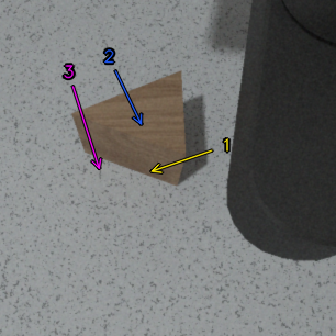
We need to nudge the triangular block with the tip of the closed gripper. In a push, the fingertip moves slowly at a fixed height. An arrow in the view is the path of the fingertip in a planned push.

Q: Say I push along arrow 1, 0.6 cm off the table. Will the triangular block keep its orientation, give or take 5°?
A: No.
